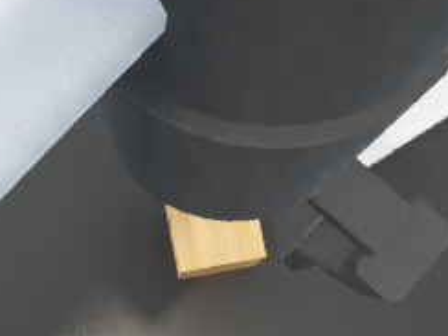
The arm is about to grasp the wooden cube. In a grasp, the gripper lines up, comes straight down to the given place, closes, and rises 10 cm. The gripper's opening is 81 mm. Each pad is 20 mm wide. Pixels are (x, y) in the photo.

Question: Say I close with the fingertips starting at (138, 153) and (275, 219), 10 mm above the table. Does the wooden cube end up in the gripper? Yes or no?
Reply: No
